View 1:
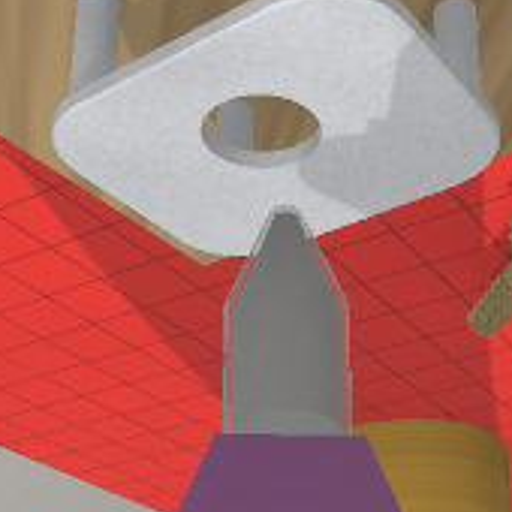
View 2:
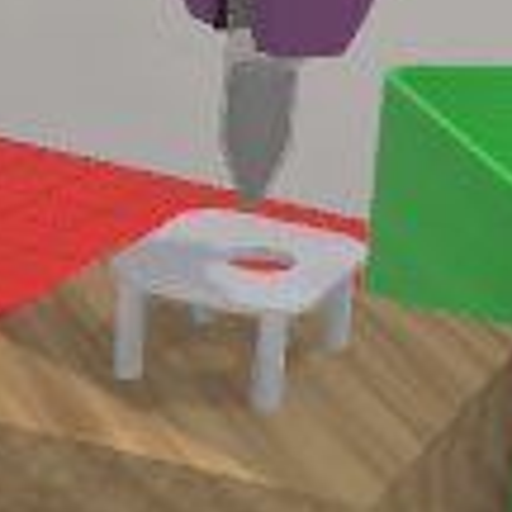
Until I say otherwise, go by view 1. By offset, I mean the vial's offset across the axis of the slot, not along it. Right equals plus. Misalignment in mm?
2.8 mm
